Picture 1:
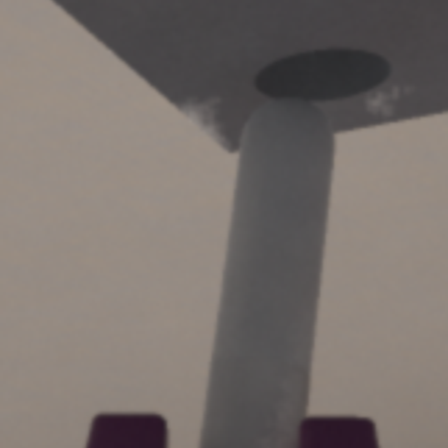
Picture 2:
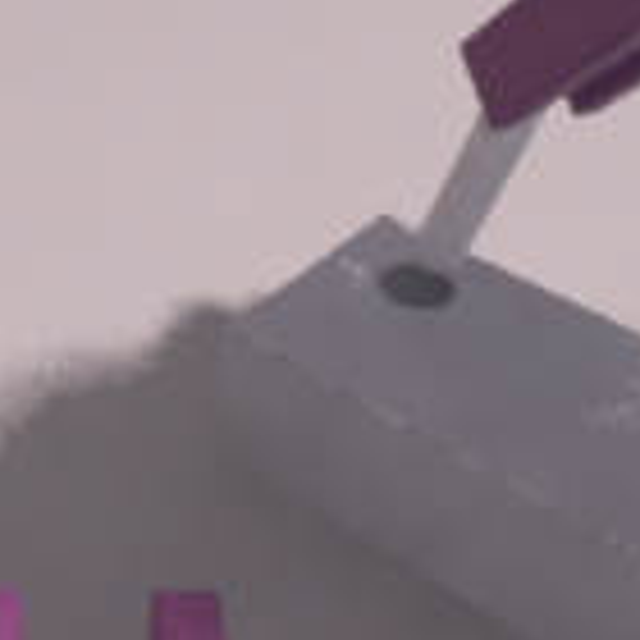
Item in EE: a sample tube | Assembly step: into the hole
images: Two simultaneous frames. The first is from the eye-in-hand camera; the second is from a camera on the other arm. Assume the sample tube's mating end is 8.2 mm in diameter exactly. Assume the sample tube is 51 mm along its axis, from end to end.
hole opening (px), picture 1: [322, 76]
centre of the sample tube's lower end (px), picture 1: [293, 103]
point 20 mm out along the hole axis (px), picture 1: [345, 298]
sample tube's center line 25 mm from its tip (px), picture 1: [259, 375]
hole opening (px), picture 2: [416, 285]
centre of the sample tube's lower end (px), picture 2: [428, 268]
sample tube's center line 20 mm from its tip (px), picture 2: [486, 161]
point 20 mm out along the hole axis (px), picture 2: [442, 175]
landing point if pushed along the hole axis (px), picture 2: [426, 278]
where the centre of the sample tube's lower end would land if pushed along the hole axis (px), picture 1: [291, 82]
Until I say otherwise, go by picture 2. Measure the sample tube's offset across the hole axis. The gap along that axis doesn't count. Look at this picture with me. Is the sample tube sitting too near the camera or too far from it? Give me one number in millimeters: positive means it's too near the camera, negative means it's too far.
-3 mm
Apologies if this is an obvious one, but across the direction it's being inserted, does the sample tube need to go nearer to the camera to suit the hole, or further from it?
nearer
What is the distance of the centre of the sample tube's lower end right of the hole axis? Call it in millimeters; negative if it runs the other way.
+1
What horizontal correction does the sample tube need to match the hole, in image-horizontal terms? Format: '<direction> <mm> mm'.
left 1 mm
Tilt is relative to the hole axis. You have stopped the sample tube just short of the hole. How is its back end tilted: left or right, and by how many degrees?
Right, 13°
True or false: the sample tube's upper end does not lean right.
false
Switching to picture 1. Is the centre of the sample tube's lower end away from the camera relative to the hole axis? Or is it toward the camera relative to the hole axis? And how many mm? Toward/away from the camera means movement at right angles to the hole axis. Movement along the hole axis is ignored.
away, 1 mm
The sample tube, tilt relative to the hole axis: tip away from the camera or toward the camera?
away
